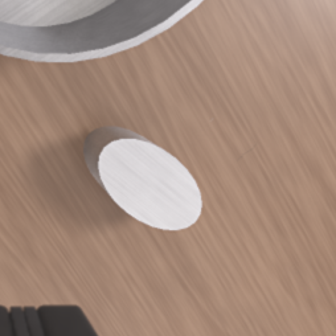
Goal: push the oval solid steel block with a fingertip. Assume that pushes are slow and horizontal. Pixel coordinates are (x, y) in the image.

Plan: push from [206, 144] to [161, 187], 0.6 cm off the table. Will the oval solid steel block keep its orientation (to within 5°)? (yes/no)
no
